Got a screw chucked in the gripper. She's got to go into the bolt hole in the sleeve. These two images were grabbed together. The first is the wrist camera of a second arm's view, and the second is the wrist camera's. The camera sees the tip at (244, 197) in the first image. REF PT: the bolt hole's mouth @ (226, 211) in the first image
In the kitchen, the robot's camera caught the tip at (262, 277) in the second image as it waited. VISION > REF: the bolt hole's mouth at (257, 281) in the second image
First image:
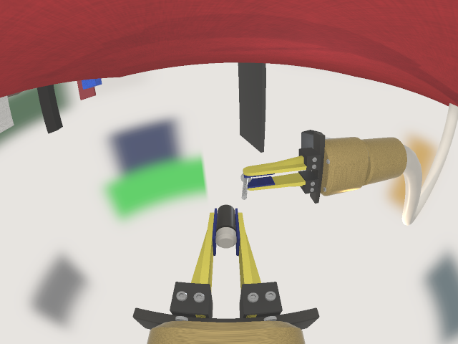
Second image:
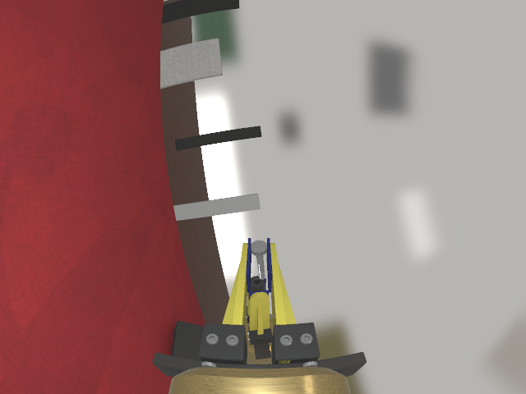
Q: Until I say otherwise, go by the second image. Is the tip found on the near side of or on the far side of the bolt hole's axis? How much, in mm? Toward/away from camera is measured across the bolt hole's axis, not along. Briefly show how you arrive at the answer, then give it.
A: The second image: tip at (262, 277), bolt hole at (257, 281)
The first image: tip at (244, 197), bolt hole at (226, 211)
Let g be the gap along the axis, d the offset away from the second image's camera, and s the offset to the right in the second image
s ≈ 4.4 mm
In the second image it looks 3.0 mm out along the axis: 0.66 g + 0.75 d - 0.01 s = 3.0
In the first image it looks 17.0 mm across the axis (right is positive): -0.99 d + 0.14 s = 17.0
Solving: g = 23.4 mm, d = -16.5 mm
=> 16.5 mm to the near side

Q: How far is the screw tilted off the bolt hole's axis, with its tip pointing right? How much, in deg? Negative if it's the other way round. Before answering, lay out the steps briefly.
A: Tip at (262, 277)
30 mm back along its center line: (259, 253)
If it were straight, that would be at (262, 249)
The difference has a component of 2.8 px left
At about 1.41 px/mm, that's 2.8 / 1.41 = 2.0 mm
Its back end leans asin(2.0 / 30) = 4° that way, so its tip points right
=> 4

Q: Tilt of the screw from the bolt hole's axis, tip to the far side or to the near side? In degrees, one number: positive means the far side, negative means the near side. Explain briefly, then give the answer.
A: Tip at (262, 277)
30 mm back along its center line: (259, 253)
If it were straight, that would be at (262, 249)
The difference has a component of 4.2 px to the near side
At about 0.9 px/mm, that's 4.2 / 0.9 = 4.7 mm
Its back end leans asin(4.7 / 30) = 9° that way, so its tip points to the far side
=> 9

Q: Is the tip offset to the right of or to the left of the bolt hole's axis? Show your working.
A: Tip at (262, 277), bolt hole at (257, 281)
Gap along the axis ≈ 23.3 mm
Pushed straight in, it lands at (261, 294)
Its miss has a component of 4.8 px right
Scale that way ≈ 1.11 px/mm
Offset = 4.8 / 1.11 = 4.3 mm
=> right
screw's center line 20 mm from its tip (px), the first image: (245, 185)
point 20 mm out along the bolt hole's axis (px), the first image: (226, 198)
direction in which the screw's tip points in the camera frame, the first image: [-0.14, 0.49, -0.86]
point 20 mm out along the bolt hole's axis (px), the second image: (256, 266)
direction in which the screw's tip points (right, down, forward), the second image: [0.07, 0.83, 0.55]
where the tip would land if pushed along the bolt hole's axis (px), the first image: (246, 213)

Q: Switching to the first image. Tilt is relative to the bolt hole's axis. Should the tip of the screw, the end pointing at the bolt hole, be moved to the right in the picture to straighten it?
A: Yes

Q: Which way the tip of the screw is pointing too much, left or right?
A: It points too much to the left.
